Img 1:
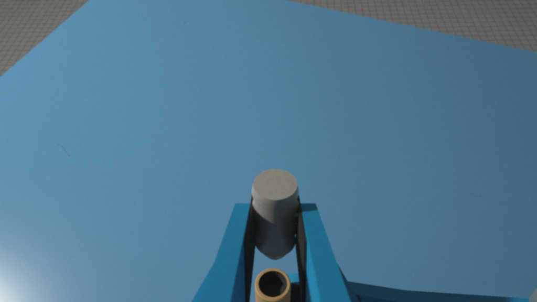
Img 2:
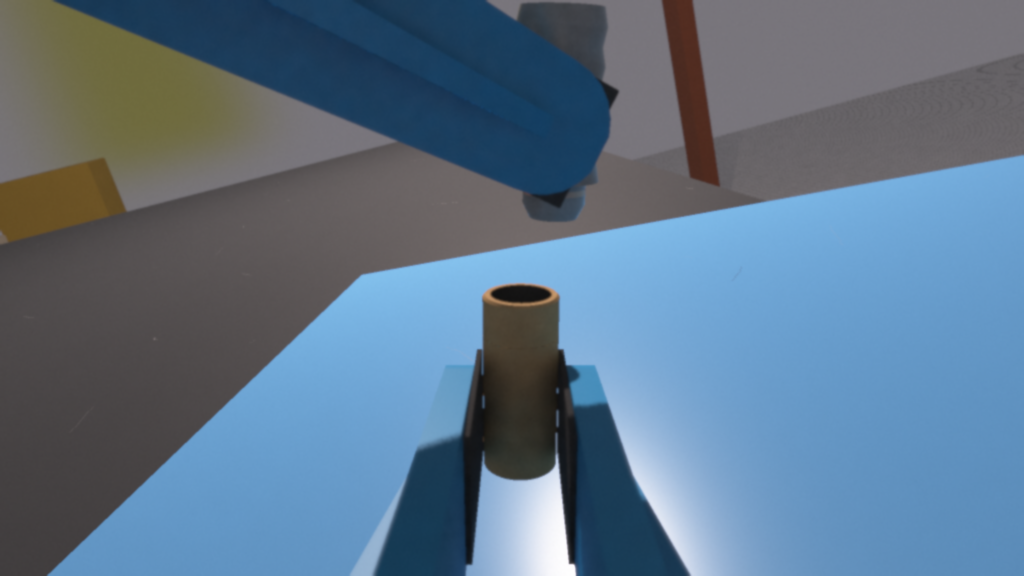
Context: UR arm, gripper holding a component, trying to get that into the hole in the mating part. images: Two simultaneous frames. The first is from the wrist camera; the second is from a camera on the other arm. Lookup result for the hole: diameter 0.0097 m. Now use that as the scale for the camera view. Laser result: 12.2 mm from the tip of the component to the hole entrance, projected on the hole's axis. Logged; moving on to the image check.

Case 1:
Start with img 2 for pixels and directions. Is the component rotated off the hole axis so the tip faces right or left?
Left

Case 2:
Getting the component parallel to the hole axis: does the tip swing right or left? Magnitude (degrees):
Right, 2°

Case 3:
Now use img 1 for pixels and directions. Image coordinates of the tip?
(275, 250)

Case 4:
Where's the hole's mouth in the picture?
(272, 283)

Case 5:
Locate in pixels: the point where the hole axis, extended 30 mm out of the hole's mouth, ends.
(272, 228)

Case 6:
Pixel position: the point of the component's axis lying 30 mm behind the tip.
(275, 184)

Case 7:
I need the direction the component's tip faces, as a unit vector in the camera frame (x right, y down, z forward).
[0.00, 0.77, 0.63]

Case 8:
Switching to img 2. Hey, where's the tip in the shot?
(552, 217)

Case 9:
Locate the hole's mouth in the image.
(521, 293)

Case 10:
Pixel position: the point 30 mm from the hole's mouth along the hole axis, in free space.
(522, 96)

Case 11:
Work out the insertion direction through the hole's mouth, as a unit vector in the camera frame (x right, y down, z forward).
[-0.01, 0.96, 0.30]

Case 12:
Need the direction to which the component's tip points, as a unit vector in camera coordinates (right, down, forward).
[-0.03, 0.96, 0.29]

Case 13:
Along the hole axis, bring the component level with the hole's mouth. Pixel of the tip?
(551, 293)

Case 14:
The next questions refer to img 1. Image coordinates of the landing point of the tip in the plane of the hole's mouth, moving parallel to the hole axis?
(275, 271)
